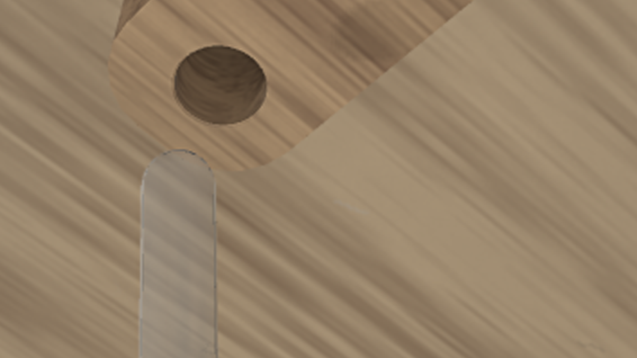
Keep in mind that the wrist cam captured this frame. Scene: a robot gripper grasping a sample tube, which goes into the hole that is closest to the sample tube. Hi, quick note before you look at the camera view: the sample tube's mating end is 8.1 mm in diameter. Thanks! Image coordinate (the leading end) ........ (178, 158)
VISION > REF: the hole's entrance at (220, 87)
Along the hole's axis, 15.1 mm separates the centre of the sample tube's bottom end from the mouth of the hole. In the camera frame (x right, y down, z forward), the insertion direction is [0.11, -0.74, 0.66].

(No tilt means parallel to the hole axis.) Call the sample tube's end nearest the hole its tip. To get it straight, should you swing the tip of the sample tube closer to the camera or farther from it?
farther
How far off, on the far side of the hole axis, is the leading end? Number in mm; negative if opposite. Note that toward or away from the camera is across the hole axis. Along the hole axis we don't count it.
-0.4
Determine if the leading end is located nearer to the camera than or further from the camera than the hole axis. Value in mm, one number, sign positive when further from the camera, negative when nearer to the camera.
-0.4
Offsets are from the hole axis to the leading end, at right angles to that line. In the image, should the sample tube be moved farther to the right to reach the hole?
Yes
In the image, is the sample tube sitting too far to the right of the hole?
No
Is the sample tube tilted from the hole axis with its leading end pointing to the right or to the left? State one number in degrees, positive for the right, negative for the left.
-7.8
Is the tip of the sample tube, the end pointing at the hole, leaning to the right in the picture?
No
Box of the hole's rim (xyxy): [174, 47, 266, 125]
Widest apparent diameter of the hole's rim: 93 px
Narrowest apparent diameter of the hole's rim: 78 px
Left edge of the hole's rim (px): (174, 79)
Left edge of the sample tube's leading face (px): (162, 157)
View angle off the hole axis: 35.3°
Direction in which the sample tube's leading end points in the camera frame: [0.00, -0.86, 0.50]
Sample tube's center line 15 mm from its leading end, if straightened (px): (162, 247)
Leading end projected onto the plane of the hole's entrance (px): (193, 79)
